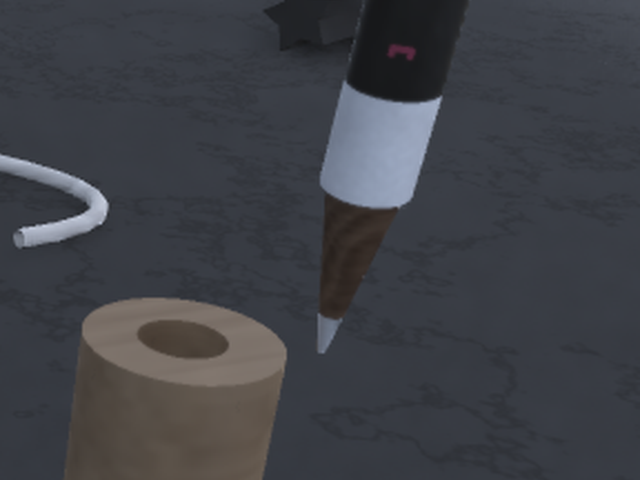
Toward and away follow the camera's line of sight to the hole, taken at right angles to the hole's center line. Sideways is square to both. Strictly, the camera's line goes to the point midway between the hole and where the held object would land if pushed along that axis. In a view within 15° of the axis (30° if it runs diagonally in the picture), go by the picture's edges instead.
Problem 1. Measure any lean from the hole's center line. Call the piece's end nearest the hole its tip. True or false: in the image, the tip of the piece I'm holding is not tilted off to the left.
False
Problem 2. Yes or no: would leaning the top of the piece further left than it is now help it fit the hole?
yes
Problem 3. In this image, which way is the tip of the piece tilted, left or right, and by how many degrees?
Left, 2 degrees
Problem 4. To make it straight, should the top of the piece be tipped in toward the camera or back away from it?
It should be tipped 9 degrees back away from the camera.
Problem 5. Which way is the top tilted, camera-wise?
Toward the camera.
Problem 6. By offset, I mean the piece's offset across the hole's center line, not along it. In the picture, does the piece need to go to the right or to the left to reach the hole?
It needs to go to the left.
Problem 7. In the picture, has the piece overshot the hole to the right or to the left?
It has overshot to the right.
